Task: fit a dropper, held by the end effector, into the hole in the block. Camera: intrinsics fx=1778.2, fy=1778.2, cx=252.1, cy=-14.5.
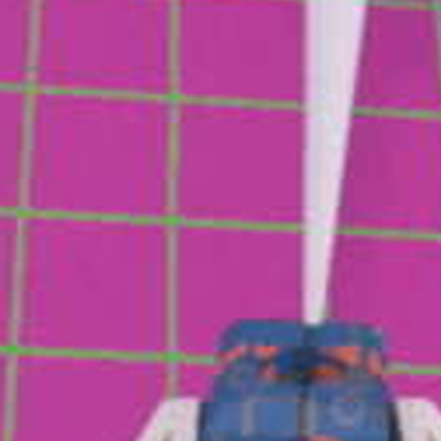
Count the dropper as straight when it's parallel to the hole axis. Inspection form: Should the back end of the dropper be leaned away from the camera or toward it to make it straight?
The back end should be leaned 4° toward the camera.
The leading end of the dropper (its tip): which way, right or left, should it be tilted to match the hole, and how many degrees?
Right, 3°
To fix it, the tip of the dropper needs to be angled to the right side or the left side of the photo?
It needs to be angled to the right side.
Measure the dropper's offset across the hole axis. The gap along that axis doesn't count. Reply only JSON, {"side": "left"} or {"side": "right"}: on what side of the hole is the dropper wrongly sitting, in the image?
{"side": "right"}
